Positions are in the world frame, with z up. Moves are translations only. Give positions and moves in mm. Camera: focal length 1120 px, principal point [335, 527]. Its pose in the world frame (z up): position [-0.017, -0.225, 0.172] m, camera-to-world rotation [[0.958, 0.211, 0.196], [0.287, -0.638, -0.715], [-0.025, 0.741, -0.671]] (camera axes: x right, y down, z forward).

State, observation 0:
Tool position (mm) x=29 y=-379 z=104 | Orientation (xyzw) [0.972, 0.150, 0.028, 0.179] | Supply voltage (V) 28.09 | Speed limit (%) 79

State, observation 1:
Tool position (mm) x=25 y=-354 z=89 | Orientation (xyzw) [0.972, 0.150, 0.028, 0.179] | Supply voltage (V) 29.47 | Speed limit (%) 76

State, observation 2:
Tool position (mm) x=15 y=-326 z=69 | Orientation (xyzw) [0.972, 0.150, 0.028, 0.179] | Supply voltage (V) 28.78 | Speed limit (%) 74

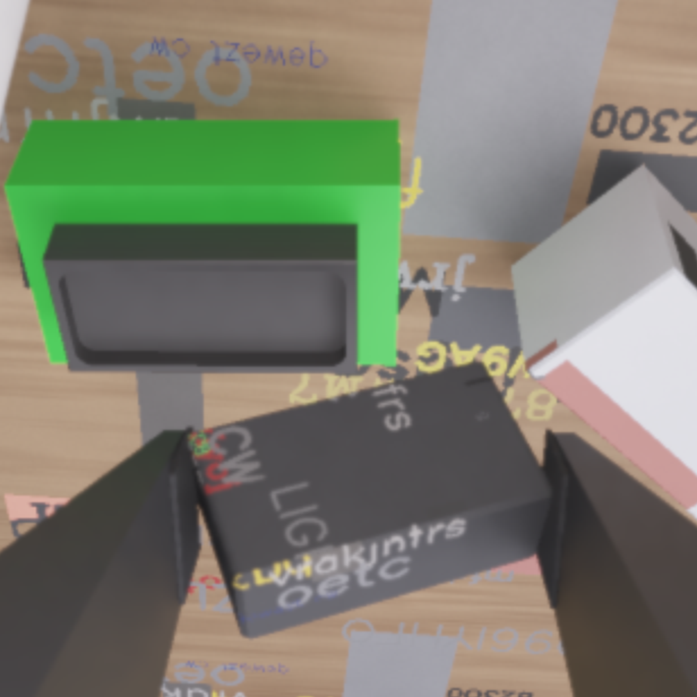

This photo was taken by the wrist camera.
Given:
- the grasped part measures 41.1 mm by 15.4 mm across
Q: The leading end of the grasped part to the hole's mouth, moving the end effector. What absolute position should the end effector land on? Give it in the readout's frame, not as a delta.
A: x=-4 y=-337 z=39
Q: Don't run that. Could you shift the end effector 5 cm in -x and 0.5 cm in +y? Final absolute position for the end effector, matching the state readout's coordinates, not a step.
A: x=-35 y=-321 z=69
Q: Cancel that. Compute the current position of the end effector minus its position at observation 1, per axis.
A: x=-10 y=28 z=-20
